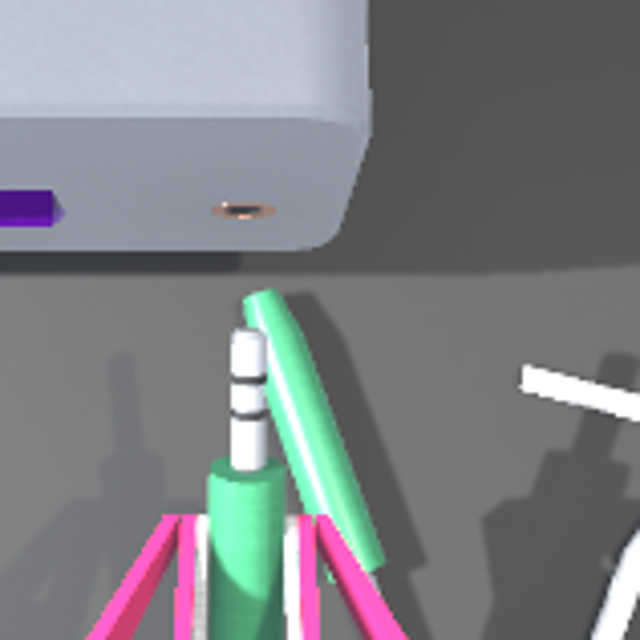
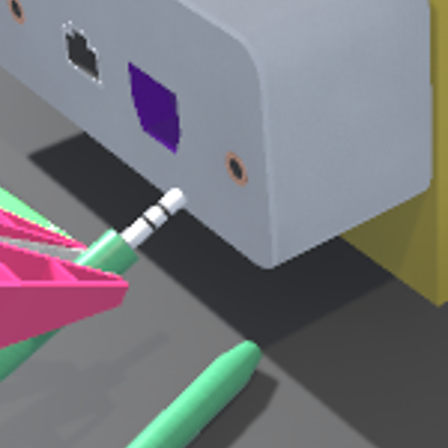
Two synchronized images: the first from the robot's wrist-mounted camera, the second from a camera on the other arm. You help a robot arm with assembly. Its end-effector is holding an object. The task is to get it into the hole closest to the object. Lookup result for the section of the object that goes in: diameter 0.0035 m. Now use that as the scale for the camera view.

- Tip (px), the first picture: [249, 329]
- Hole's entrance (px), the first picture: [243, 210]
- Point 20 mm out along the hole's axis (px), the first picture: [243, 409]
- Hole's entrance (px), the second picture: [236, 168]
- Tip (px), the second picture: [182, 193]
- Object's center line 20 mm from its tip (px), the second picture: [99, 267]
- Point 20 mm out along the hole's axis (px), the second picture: [145, 210]
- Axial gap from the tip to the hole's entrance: 12 mm
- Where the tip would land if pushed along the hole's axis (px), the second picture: [237, 168]
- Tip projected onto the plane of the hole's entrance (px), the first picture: [249, 209]
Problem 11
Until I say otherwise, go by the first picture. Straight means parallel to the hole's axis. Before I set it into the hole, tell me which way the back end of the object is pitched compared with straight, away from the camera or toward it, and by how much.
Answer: Away from the camera by 23°
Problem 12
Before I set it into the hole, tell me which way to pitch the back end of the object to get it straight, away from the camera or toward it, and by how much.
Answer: Toward the camera by 23°
